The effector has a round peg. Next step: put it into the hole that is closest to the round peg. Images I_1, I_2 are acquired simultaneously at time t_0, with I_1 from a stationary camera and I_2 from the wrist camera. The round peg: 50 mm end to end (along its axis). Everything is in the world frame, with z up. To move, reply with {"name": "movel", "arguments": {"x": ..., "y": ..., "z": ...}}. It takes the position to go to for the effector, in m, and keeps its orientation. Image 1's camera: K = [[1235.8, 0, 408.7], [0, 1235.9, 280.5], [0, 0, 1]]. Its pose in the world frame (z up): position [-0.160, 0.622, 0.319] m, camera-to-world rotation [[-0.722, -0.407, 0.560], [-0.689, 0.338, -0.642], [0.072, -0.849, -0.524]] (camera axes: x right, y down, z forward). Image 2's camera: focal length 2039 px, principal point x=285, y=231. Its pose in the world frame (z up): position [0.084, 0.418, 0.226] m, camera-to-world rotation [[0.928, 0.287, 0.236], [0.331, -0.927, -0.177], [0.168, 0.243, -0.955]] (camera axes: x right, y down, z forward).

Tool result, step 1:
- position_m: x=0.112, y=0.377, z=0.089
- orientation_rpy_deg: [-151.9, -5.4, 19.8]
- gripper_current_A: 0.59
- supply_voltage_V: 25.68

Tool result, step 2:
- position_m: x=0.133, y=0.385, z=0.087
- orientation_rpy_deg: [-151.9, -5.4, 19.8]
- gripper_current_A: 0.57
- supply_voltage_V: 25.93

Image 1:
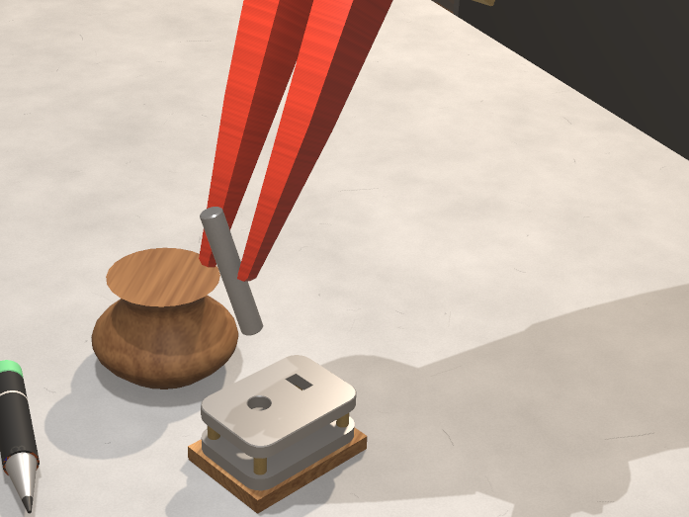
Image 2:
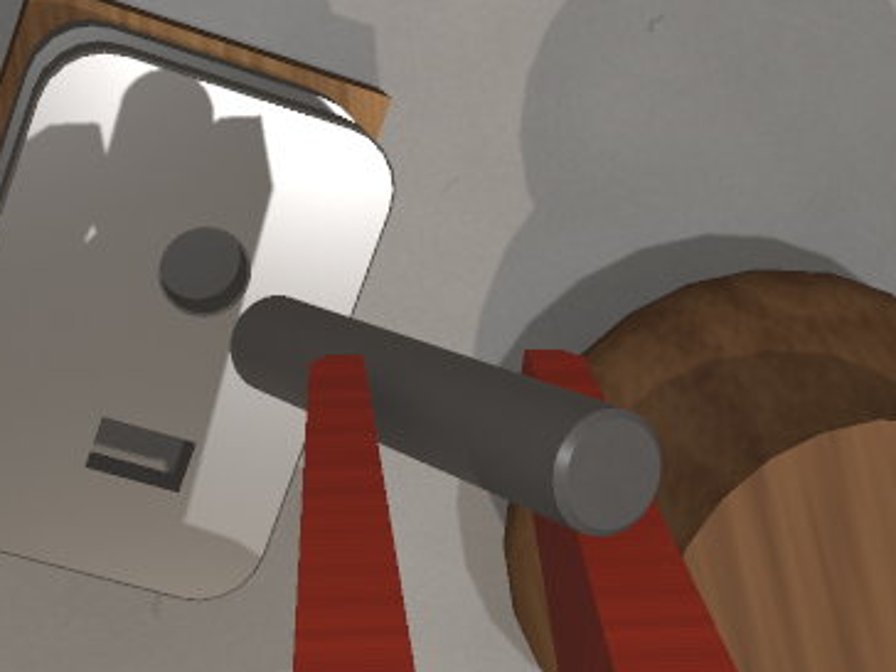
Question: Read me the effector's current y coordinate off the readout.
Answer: 0.385
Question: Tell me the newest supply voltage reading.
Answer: 25.93 V
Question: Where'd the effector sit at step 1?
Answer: x=0.112, y=0.377, z=0.089
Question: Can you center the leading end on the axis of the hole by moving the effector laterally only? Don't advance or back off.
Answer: {"name": "movel", "arguments": {"x": 0.133, "y": 0.381, "z": 0.087}}
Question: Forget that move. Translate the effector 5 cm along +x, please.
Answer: {"name": "movel", "arguments": {"x": 0.183, "y": 0.385, "z": 0.087}}
